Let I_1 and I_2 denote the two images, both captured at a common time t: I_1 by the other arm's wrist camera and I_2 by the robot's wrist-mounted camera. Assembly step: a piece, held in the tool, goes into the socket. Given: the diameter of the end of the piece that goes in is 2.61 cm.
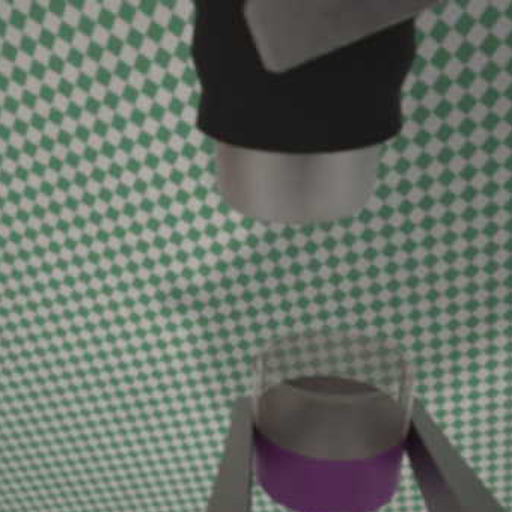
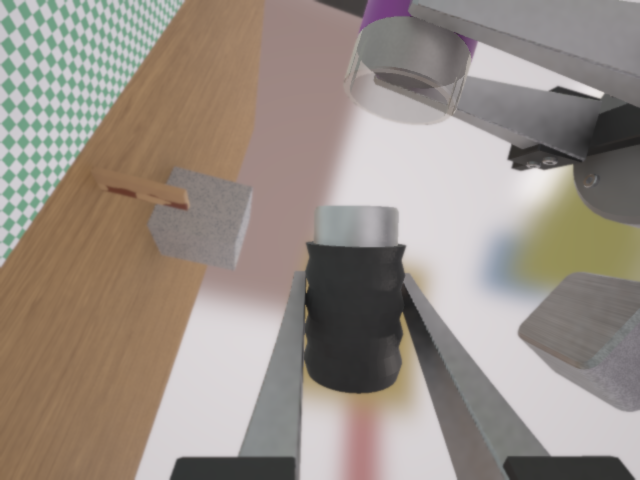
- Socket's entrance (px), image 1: [332, 359]
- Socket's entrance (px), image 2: [397, 100]

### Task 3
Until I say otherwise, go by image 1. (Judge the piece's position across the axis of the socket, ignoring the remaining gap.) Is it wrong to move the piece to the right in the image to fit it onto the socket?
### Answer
No

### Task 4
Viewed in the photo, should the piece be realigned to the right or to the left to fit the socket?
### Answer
Right

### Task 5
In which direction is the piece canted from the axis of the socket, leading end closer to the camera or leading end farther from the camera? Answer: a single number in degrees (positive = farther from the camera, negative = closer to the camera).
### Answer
16

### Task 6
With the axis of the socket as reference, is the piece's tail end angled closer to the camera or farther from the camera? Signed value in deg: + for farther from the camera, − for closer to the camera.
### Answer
-16
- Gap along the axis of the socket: 31.1 mm
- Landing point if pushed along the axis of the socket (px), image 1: [289, 357]
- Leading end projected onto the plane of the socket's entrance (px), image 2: [386, 110]
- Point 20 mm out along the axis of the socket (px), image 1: [340, 257]
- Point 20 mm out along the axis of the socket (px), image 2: [375, 169]
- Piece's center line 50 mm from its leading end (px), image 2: [351, 364]

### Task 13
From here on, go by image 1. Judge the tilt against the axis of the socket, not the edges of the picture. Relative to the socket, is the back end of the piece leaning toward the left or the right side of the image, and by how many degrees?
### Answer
Toward the right side, 2 degrees

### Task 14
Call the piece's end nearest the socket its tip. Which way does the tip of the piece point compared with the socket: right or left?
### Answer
Left
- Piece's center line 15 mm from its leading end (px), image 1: [299, 90]
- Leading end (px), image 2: [356, 207]
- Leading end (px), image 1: [294, 191]

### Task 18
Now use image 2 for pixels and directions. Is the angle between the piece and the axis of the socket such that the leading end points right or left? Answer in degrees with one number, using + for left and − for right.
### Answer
16

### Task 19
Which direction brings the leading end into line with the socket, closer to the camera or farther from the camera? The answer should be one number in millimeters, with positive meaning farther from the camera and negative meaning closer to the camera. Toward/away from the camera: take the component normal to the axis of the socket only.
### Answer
-8.1
